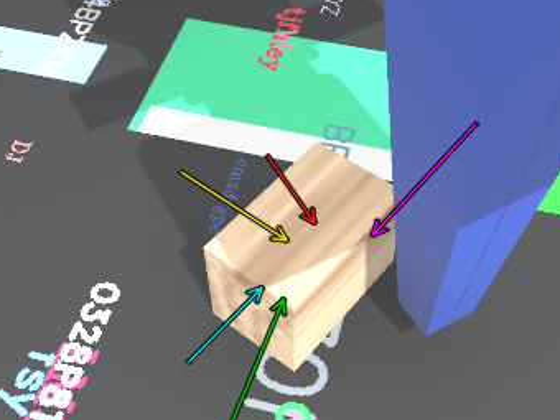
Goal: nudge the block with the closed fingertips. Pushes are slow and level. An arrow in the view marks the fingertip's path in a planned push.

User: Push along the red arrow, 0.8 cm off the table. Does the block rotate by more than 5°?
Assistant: Yes.
